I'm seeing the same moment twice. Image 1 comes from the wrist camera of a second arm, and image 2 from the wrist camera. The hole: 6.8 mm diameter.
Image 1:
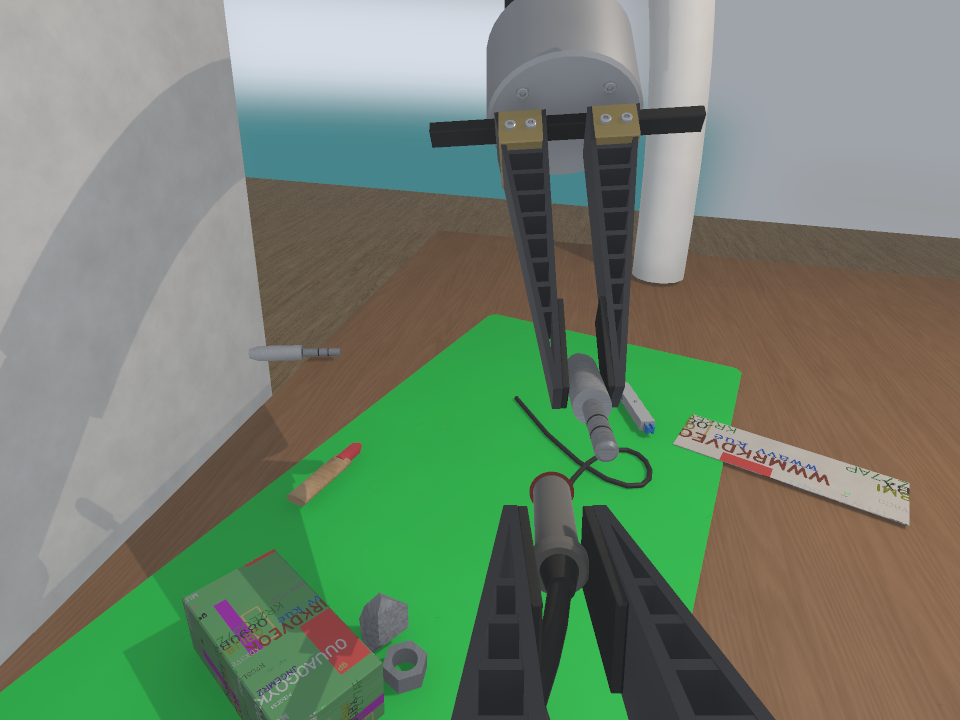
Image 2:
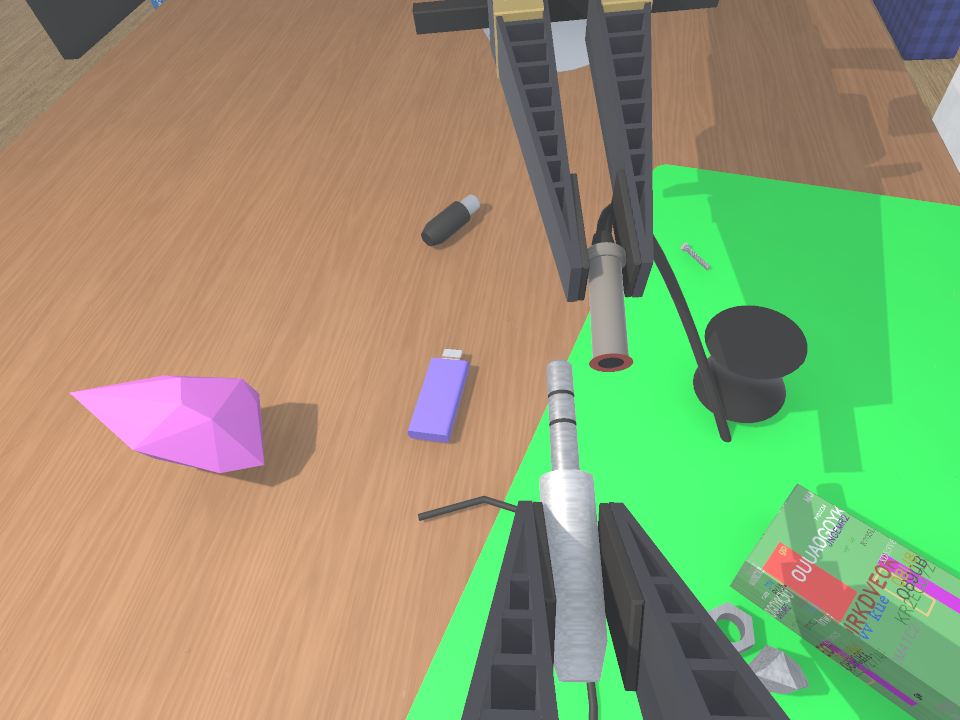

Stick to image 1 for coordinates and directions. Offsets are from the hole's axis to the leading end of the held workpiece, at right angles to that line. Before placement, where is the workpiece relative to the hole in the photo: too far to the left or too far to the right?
It's too far to the right.
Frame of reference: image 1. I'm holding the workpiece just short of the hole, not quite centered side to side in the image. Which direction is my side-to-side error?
Rightward.
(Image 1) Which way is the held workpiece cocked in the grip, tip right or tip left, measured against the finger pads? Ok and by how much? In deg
Right, 1°
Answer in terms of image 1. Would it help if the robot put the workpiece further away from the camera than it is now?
Yes
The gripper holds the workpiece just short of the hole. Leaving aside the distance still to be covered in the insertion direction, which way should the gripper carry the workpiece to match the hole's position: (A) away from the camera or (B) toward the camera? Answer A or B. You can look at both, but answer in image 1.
A
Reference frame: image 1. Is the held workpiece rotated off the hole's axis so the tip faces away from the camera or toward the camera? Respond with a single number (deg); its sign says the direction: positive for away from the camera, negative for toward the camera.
5
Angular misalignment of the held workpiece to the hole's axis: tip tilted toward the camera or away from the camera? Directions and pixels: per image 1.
Away
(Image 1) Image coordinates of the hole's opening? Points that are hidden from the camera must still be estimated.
(551,492)
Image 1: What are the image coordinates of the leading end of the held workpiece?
(607,453)
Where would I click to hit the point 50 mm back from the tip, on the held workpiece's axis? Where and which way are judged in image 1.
(584,383)
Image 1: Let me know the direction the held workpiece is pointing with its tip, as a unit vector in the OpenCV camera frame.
[-0.04, 0.33, -0.94]
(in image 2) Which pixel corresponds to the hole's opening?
(610,363)
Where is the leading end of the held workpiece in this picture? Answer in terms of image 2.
(558,363)
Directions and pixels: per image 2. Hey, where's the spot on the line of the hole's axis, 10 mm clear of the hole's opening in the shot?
(613,398)
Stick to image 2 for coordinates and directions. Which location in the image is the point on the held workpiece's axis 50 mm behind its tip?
(572,571)
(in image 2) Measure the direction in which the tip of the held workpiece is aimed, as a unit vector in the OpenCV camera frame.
[0.01, -0.86, 0.51]
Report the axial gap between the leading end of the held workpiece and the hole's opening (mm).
4.6 mm
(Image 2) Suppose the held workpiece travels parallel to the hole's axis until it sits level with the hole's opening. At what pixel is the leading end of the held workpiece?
(558,347)
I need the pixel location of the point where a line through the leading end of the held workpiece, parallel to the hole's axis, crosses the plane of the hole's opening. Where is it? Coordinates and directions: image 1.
(609,460)
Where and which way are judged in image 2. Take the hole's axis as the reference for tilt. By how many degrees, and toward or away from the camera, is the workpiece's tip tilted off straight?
5 degrees, away from the camera.
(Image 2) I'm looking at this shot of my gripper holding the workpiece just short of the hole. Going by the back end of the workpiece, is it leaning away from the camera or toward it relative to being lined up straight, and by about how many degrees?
Toward the camera, 5°
